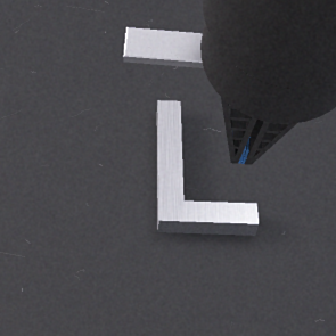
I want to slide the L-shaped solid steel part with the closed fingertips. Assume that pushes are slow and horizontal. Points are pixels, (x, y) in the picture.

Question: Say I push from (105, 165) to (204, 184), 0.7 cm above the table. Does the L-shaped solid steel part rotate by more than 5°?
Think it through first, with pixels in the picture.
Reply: In the picture, it goes mostly right.
The center of mass is at (184, 180).
The push's line passes through the center of mass.
Pushing right, through the center of mass, slides it with almost no turn.
Answer: No
